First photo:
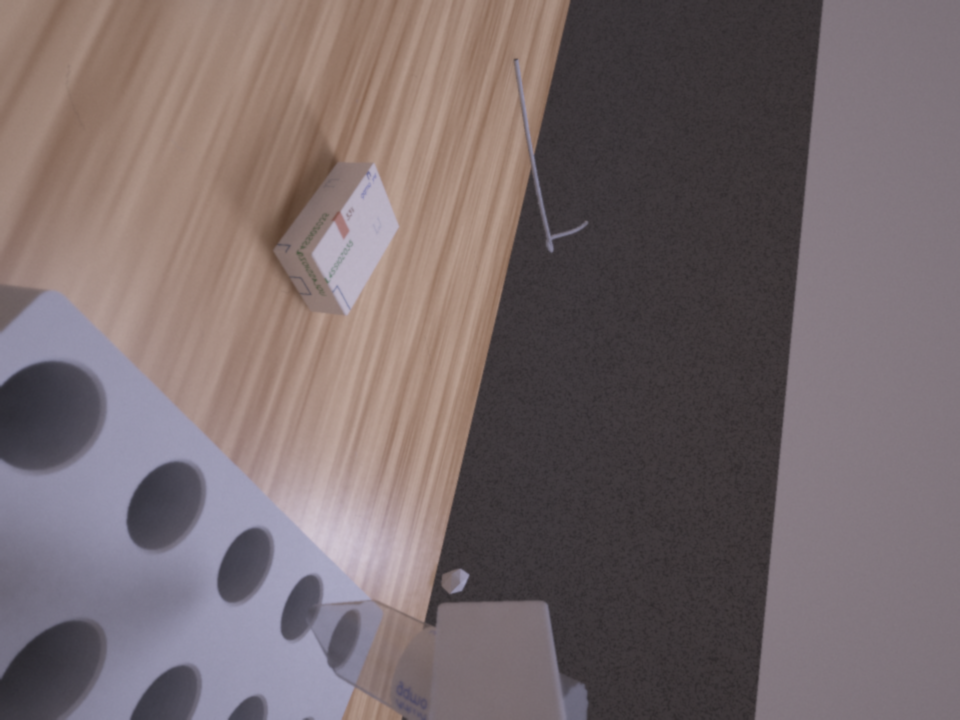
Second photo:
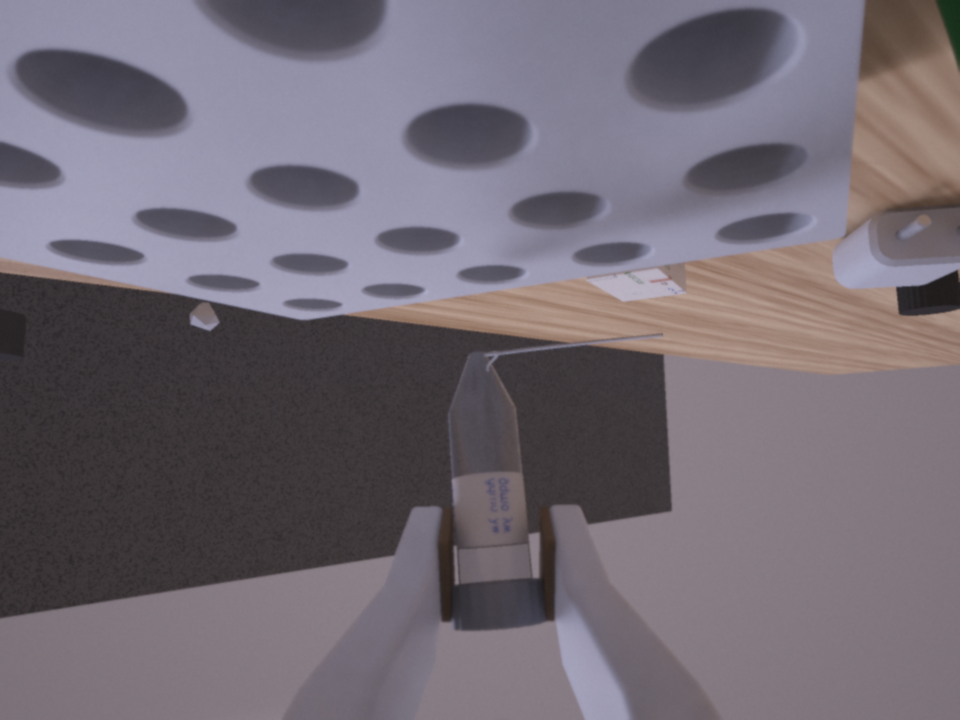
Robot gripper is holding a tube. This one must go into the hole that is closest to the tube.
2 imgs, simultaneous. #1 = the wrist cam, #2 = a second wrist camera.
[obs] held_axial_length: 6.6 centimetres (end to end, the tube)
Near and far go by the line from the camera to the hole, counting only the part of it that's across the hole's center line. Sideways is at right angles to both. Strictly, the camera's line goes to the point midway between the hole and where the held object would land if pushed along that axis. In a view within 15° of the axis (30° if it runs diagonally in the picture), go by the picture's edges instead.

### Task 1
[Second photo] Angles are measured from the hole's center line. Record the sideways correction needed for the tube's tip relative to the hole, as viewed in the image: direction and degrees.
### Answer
Right, 4°
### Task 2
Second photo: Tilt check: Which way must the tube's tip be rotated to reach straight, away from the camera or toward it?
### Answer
The tip must be rotated 12° toward the camera.
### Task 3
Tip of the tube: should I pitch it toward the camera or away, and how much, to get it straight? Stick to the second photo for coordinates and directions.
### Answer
Toward, 12°
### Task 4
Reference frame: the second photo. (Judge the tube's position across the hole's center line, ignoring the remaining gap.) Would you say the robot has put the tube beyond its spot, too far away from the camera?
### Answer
No
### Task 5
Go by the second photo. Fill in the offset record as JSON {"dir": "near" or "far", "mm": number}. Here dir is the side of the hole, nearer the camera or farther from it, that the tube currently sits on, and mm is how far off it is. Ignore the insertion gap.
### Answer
{"dir": "near", "mm": 3.8}
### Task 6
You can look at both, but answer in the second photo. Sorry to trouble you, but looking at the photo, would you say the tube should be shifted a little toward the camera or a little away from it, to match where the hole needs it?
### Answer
away
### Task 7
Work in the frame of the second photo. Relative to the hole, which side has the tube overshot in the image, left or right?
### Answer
Left
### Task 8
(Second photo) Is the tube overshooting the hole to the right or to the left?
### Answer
left
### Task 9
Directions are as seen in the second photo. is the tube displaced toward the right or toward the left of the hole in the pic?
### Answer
toward the left
